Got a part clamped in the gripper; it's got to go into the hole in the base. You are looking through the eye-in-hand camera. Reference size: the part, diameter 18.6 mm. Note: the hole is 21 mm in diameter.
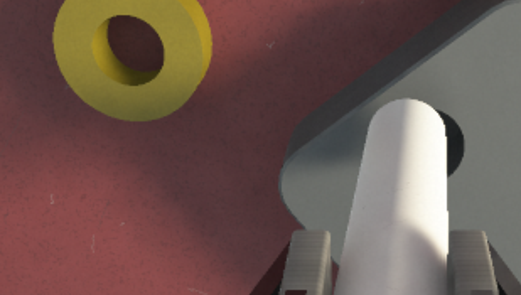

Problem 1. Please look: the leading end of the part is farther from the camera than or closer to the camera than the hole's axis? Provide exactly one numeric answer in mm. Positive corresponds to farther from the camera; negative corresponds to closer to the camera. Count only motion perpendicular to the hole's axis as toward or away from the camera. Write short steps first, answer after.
Tip at [406, 136], hole at [423, 147]
Gap along the axis ≈ 8.7 mm
Pushed straight in, it lands at [406, 123]
Its miss has a component of 24.9 px closer to the camera
Scale that way ≈ 3.77 px/mm
Offset = 24.9 / 3.77 = 6.6 mm
=> -6.6
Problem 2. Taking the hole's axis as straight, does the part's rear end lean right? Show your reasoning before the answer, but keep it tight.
Tip at [406, 136]
50 mm back along its center line: [397, 229]
If it were straight, that would be at [411, 229]
The difference has a component of 13.6 px left
At about 5.34 px/mm, that's 13.6 / 5.34 = 2.5 mm
Its rear end leans asin(2.5 / 50) = 3° that way, so its tip points right
=> No
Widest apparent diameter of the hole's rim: 83 px
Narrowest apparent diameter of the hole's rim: 77 px
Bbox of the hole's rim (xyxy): [381, 107, 464, 185]
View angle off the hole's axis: 21°
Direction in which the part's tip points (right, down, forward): [0.05, -0.45, 0.89]
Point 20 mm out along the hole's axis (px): [426, 178]
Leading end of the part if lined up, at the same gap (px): [424, 160]
